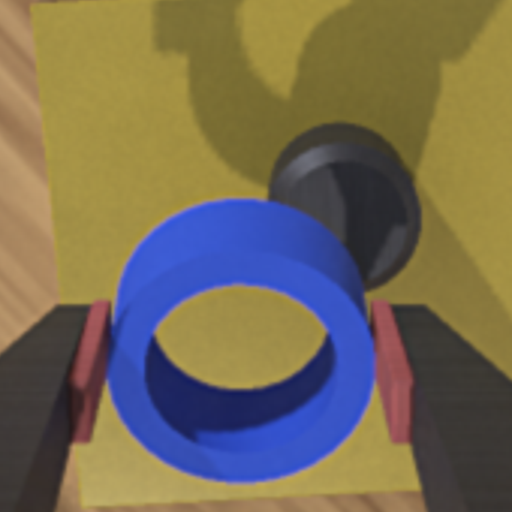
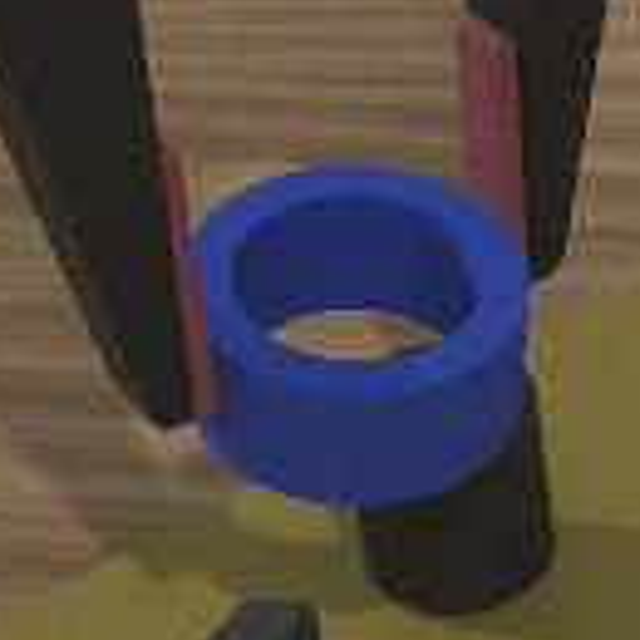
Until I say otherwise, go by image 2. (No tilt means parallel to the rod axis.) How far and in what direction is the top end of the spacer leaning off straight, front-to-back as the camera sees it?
11° toward the camera
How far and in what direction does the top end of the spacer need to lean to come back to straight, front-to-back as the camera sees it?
11° away from the camera
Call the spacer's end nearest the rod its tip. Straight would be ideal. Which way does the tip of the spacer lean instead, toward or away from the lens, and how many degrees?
Away from the lens, 11°
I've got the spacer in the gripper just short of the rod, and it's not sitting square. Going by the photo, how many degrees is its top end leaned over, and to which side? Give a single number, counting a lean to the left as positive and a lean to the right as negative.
-8°
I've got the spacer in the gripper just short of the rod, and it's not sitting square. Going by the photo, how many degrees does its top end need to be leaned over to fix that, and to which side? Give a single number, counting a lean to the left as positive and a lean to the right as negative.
8°
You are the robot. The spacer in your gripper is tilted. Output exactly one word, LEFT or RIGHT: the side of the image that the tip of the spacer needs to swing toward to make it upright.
RIGHT
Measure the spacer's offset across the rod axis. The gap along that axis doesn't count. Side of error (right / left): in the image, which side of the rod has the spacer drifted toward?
Left
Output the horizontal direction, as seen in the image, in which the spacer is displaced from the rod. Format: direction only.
left
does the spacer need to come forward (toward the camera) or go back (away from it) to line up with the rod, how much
back, 14 mm
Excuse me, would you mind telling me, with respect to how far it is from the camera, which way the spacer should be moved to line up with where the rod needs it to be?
Farther from the camera
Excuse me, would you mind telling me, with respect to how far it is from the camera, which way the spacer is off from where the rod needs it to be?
Too near the camera
